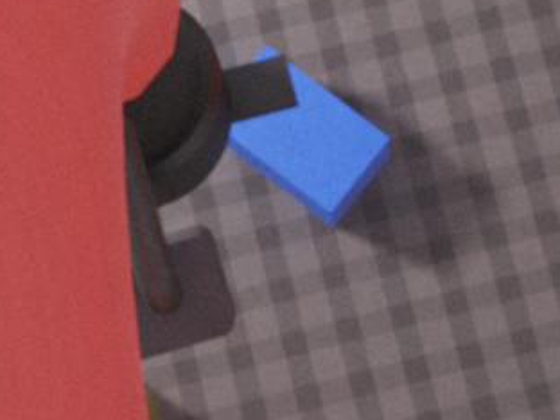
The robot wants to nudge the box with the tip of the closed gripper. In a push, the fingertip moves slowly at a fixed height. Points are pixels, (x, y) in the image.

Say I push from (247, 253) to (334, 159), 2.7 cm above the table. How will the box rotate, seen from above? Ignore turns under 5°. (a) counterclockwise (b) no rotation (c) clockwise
a
